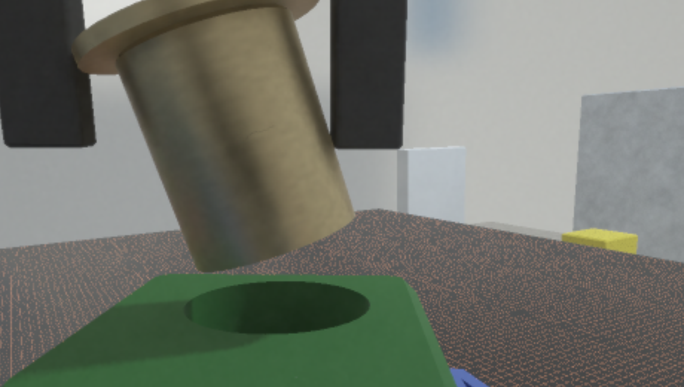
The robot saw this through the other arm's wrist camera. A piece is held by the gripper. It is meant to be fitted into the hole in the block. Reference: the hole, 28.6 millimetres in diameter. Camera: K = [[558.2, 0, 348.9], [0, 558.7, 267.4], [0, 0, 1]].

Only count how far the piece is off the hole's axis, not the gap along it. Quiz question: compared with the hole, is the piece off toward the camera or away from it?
Toward it
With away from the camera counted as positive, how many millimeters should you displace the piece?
4.4 mm
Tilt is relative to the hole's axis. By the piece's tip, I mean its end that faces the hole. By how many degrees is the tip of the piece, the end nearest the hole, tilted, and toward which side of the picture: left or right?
18° to the right
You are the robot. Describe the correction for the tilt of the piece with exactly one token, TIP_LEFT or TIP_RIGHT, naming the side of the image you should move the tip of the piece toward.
TIP_LEFT
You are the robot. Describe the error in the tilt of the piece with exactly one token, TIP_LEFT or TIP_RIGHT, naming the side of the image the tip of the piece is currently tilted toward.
TIP_RIGHT
